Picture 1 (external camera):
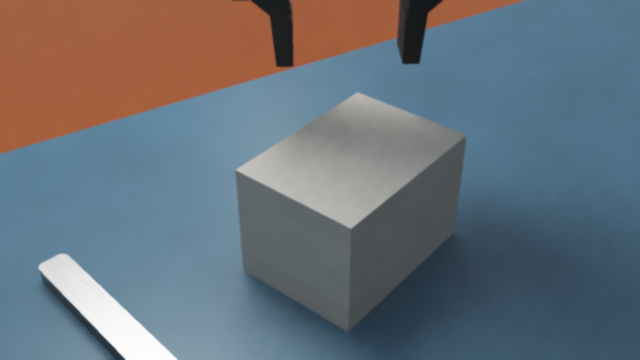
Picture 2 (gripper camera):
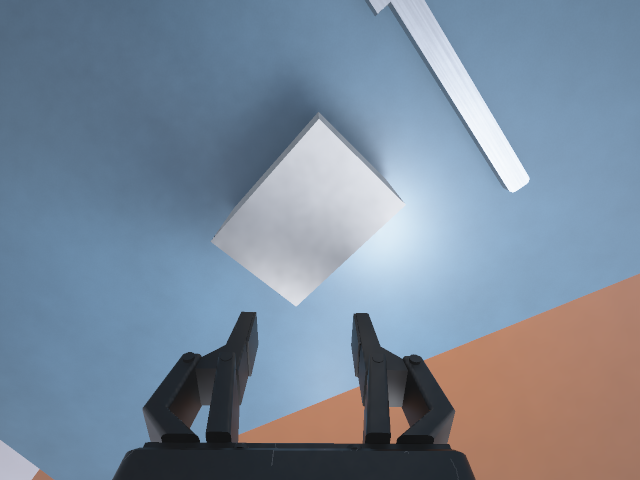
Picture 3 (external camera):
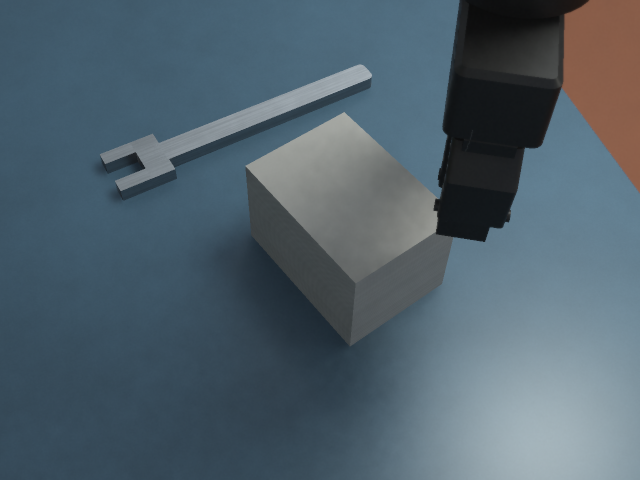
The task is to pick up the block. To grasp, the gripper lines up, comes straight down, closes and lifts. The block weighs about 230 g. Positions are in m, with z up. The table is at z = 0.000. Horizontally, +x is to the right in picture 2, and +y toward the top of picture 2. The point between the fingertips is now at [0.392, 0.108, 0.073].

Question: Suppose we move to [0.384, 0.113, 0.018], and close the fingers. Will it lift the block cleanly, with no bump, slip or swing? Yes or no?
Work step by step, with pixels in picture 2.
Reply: Open fingertips: [258, 267] and [332, 268]
Their height above the table: 0.018 m
Way in: clear.
The fingers overlap it by 0.036 m from their tips.
They meet a corner or a slope.
That's too steep for friction to hold.
Answer: No
